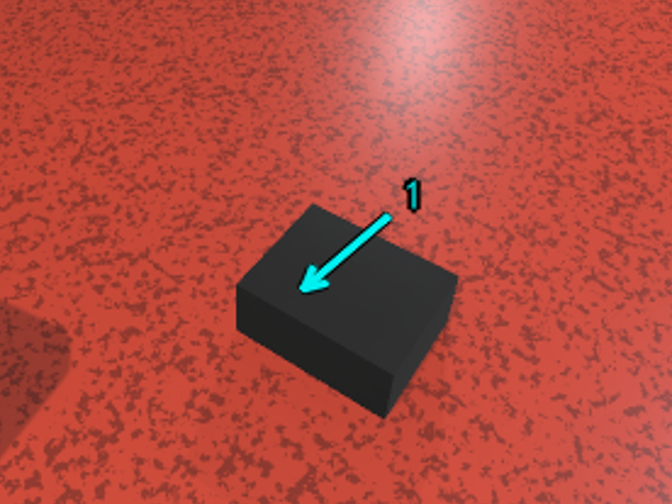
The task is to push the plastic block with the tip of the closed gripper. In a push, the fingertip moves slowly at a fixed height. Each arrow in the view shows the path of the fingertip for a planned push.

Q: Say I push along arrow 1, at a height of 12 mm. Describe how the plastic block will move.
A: It slides, and turns counterclockwise by about 35° (seen from above).
